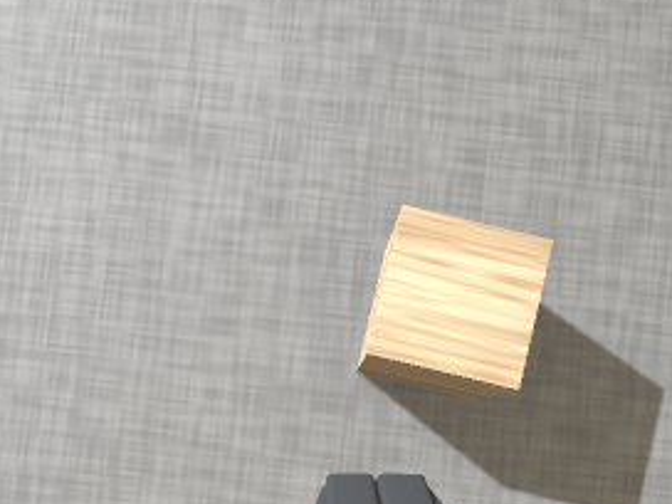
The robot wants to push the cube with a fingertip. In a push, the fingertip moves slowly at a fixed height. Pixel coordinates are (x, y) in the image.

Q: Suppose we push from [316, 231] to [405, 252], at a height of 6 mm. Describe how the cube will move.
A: It slides, and turns clockwise by about 10° (seen from above).
